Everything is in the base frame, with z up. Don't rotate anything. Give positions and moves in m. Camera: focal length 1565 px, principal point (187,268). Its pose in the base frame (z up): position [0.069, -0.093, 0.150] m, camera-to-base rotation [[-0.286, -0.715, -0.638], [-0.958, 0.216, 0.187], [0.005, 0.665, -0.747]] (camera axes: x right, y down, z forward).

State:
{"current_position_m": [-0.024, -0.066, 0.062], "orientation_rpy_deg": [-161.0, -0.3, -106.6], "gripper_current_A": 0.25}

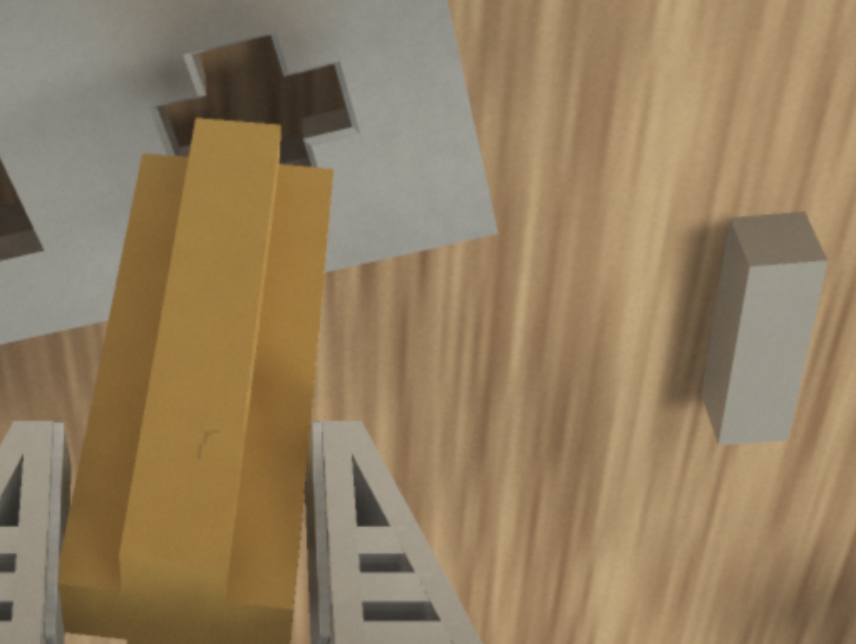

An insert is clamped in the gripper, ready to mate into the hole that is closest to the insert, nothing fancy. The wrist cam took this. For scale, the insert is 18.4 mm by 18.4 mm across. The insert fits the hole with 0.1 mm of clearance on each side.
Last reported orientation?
[-161.0, -0.3, -106.6]
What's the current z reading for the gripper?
0.062
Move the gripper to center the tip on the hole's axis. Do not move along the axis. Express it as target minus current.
[-0.001, -0.002, 0.000]
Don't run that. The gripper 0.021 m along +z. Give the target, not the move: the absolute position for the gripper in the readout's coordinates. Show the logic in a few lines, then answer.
Now at [-0.024, -0.066, 0.062]
Move by [0.000, 0.000, 0.021]
x: -0.024 + 0.000 = -0.024
y: -0.066 + 0.000 = -0.066
z: 0.062 + 0.021 = 0.083
Answer: [-0.024, -0.066, 0.083]
